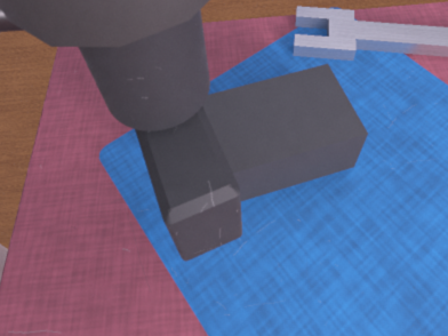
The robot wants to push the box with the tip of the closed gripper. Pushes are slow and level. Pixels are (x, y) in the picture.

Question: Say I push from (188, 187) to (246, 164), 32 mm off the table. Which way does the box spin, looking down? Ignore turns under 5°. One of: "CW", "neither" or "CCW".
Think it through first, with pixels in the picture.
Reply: In the picture, it goes mostly right.
The center of mass is at (275, 133). Projected to the push's height, it's at (276, 129).
The push's line passes below the center of mass.
Pushing right, below the center of mass, turns it counterclockwise.
Answer: CCW
